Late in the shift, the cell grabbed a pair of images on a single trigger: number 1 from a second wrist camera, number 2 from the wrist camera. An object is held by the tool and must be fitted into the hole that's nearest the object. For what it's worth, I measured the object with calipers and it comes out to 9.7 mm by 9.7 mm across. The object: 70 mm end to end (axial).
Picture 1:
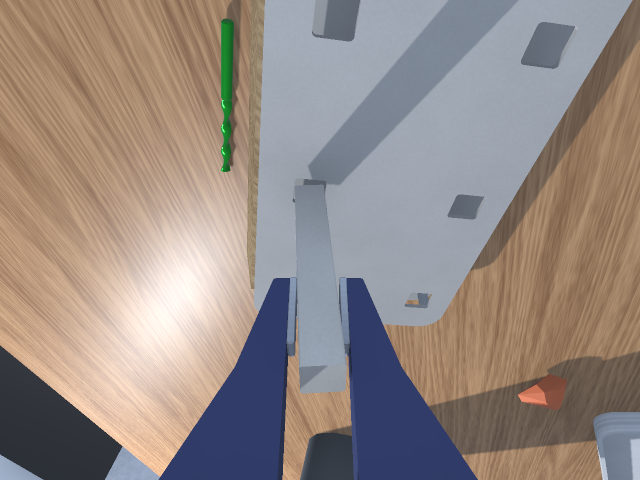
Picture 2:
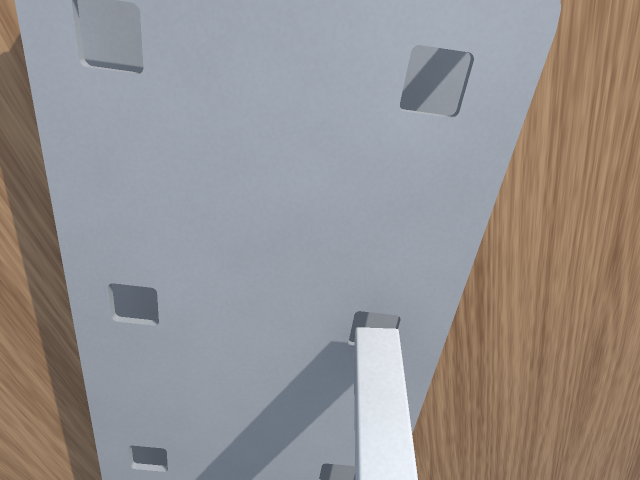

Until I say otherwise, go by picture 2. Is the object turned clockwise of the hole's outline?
No.
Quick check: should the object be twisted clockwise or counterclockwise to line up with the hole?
clockwise
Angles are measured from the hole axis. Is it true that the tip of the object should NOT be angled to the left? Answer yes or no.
no
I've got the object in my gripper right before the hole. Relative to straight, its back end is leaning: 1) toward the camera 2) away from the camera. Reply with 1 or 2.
2
